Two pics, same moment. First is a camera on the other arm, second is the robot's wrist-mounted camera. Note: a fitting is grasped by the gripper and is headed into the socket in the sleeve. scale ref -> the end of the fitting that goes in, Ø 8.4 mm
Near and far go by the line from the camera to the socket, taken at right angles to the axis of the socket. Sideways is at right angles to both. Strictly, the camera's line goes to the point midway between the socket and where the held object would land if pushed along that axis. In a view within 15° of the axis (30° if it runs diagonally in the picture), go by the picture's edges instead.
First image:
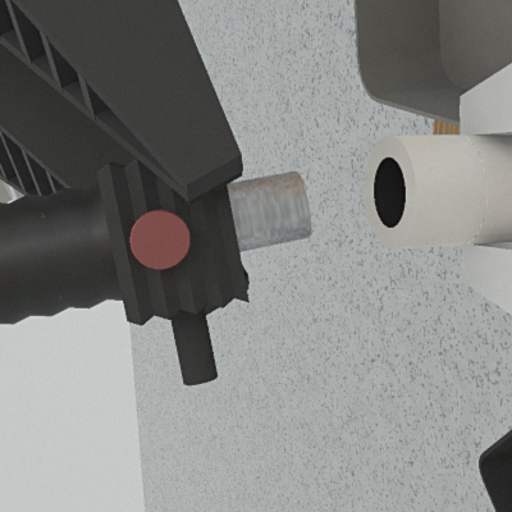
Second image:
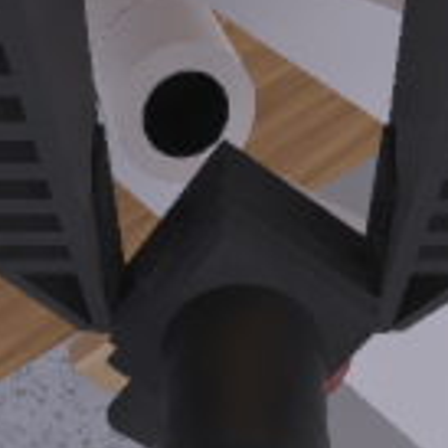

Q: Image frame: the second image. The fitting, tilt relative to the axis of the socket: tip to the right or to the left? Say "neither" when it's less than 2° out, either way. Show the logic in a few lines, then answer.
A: Tip at (241, 207)
30 mm back along its center line: (242, 408)
If it were straight, that would be at (337, 398)
The difference has a component of 88.8 px to the left
At about 11.94 px/mm, that's 88.8 / 11.94 = 7.4 mm
Its rear end leans asin(7.4 / 30) = 14° that way, so its tip points to the right
Final answer: right

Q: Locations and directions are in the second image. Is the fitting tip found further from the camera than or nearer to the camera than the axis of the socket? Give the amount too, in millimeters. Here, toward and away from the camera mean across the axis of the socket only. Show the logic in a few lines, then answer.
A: The second image: tip at (241, 207), socket at (185, 115)
The first image: tip at (303, 204), socket at (389, 192)
Let g be the gap along the axis, d the offset away from the second image's camera, and s the offset to the right in the second image
s ≈ 0.9 mm
In the second image it looks 9.9 mm out along the axis: 0.51 g + 0.86 d - 0.01 s = 9.9
In the first image it looks 10.5 mm out along the axis: 0.89 g - 0.38 d - 0.24 s = 10.5
Solving: g = 13.5 mm, d = 3.5 mm
Final answer: further, 3.5 mm
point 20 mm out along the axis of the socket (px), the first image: (243, 197)
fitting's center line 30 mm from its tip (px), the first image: (49, 253)
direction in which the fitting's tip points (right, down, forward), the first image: [0.96, -0.19, 0.22]
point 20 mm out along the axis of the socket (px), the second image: (238, 221)
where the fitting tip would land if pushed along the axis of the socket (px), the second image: (207, 138)
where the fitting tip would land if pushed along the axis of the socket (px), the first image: (401, 200)
